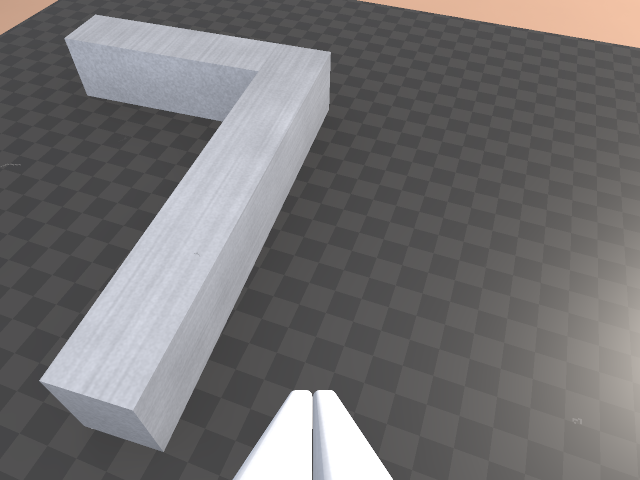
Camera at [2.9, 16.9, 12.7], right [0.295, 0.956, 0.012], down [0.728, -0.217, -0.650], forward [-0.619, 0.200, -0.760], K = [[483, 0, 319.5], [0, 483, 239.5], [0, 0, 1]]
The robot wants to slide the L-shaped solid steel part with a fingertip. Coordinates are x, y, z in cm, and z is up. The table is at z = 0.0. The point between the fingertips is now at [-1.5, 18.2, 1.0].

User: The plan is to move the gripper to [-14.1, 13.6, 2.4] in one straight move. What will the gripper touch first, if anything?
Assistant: The L-shaped solid steel part

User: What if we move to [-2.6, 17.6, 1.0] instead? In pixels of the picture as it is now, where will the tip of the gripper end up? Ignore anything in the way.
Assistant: [280, 373]

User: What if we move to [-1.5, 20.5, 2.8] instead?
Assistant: [411, 345]
